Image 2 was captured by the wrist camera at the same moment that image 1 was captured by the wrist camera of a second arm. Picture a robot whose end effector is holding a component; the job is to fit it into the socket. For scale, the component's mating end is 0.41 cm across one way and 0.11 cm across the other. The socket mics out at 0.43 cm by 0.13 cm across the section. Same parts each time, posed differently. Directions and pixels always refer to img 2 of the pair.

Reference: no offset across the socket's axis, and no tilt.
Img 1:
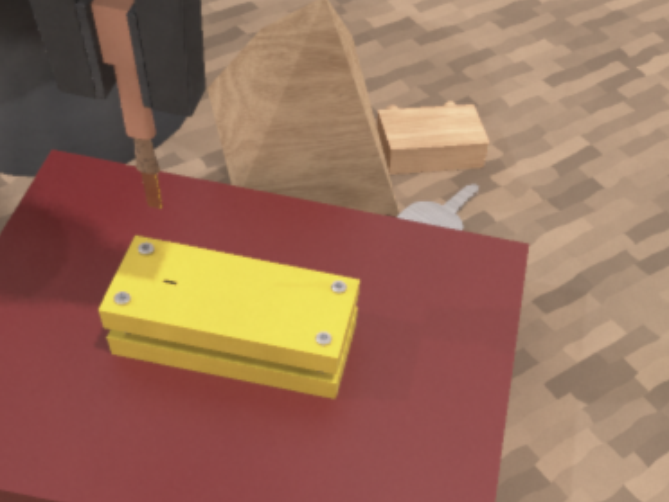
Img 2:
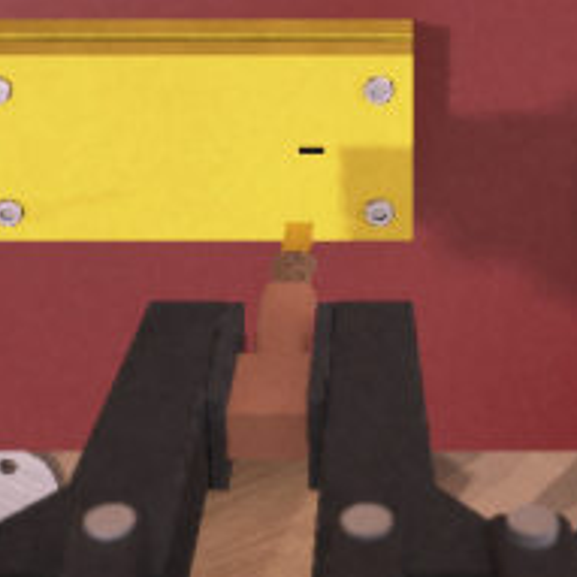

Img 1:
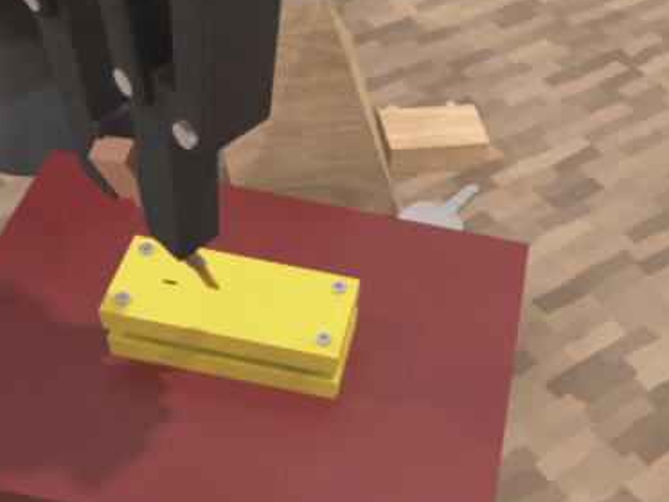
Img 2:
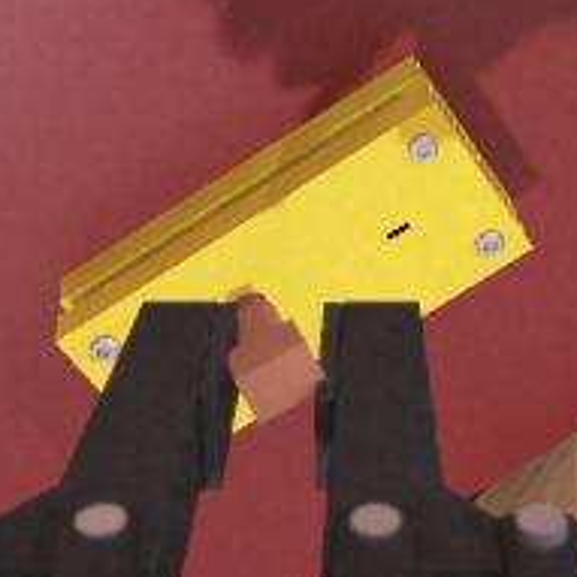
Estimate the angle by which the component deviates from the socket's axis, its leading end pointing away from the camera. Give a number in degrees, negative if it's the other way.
20
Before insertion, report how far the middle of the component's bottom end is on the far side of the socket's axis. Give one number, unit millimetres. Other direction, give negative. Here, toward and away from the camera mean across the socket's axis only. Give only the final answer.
-8.2
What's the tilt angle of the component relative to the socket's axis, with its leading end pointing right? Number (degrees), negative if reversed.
-6
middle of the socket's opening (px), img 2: x=398, y=231
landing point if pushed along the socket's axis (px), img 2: x=230, y=223
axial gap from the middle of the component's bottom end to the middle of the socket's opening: 21.0 mm

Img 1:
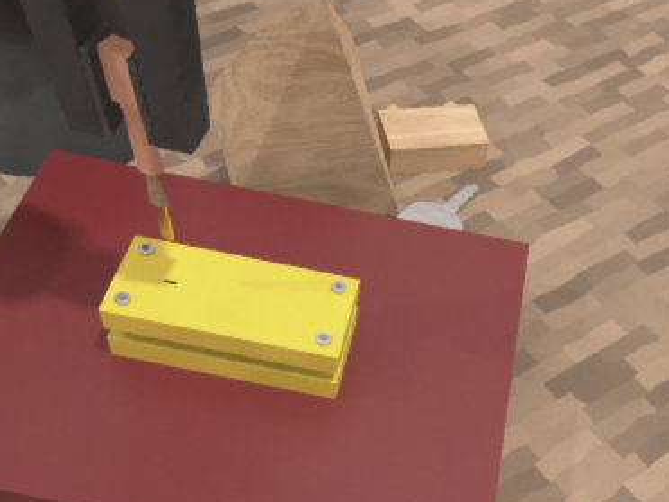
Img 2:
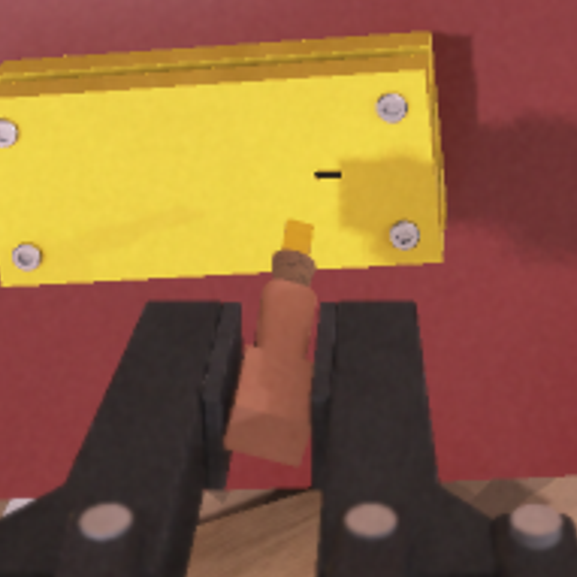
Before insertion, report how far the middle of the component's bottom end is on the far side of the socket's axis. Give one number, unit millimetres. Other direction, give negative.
0.8
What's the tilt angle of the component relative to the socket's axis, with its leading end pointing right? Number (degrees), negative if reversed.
-4
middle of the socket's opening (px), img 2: x=328, y=174
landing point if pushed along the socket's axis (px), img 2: x=315, y=175
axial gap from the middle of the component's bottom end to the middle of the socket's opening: 18.5 mm

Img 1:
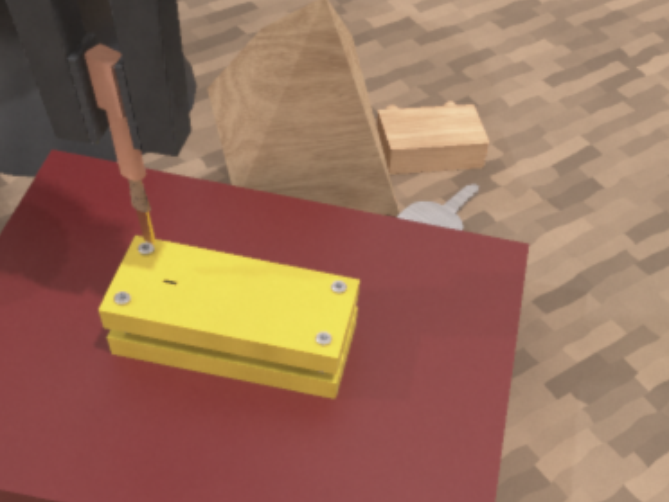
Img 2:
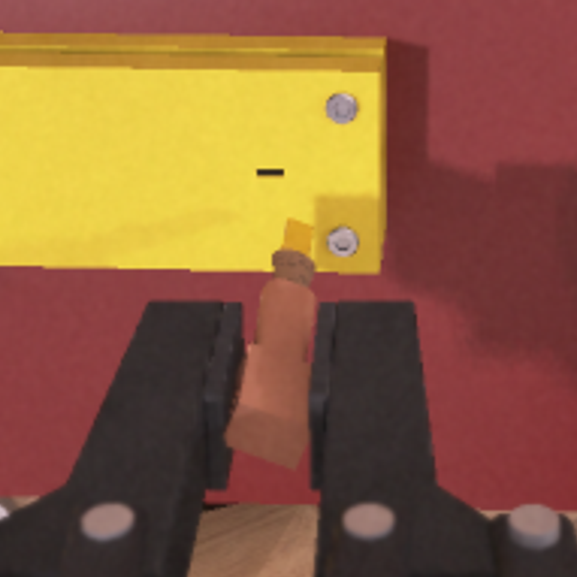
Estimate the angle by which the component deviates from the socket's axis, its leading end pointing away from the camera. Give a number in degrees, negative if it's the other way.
-2
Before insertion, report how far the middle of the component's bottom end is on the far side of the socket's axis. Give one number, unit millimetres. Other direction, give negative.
1.7
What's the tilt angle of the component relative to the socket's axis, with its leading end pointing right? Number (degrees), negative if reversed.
-3
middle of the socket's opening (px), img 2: x=270, y=172
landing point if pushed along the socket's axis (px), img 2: x=308, y=196
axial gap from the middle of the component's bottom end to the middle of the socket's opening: 11.6 mm

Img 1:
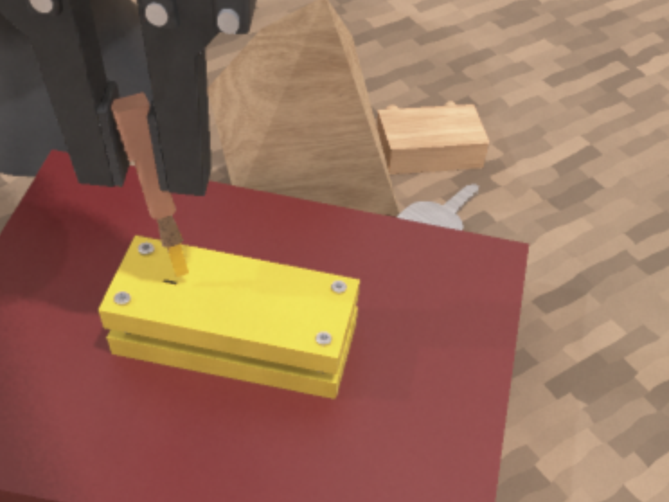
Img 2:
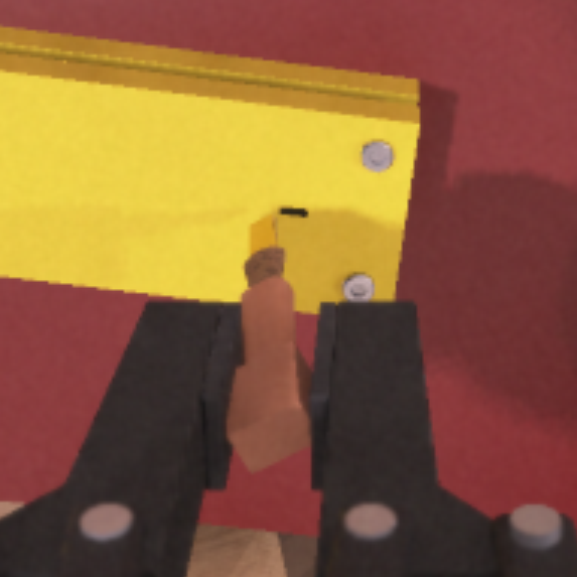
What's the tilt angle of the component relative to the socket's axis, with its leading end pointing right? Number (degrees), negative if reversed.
-6
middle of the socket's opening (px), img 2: x=293, y=211
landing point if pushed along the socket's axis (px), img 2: x=264, y=211
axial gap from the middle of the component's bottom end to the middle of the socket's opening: 4.0 mm
